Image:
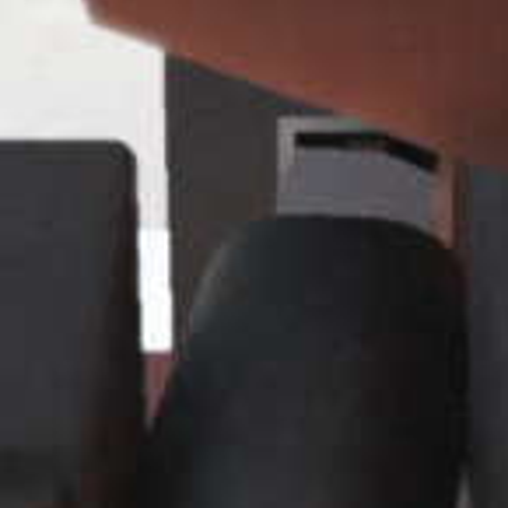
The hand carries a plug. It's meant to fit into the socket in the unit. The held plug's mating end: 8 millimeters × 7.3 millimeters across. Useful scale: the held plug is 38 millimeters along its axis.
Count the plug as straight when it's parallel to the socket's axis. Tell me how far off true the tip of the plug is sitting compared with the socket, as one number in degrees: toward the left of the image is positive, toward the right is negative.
-7°
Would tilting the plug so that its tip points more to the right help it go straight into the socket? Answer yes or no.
no
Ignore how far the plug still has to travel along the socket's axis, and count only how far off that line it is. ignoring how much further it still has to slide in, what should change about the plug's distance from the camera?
make it farther
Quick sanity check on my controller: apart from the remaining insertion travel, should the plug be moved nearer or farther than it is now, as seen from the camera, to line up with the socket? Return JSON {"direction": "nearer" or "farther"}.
{"direction": "farther"}
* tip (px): (366, 220)
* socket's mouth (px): (365, 202)
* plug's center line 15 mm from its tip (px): (332, 361)
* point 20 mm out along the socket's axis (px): (374, 384)
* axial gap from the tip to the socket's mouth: 7 mm
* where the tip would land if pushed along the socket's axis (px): (364, 168)
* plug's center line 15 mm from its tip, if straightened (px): (374, 361)
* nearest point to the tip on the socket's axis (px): (368, 256)
